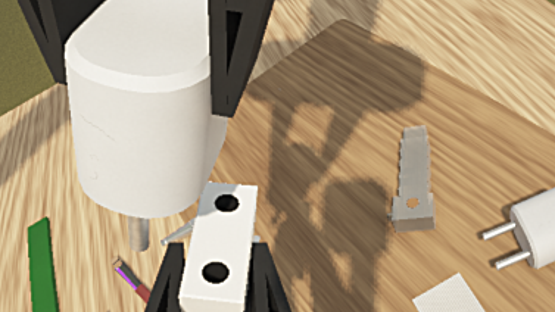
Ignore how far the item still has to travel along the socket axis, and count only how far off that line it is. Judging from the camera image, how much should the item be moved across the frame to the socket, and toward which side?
14.1 mm toward the right

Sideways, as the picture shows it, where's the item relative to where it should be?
Too far left

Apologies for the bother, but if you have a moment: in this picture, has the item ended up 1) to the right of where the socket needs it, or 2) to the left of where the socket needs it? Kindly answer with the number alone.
2

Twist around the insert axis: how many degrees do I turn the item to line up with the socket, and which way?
8°, counterclockwise

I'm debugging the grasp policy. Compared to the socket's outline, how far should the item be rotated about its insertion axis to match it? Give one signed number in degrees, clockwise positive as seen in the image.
-8°

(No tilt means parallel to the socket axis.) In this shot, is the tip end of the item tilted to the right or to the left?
It's tilted to the left.

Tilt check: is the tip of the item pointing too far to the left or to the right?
left

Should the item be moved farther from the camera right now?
No

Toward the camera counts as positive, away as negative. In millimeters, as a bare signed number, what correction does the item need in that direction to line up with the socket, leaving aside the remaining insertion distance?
7.0
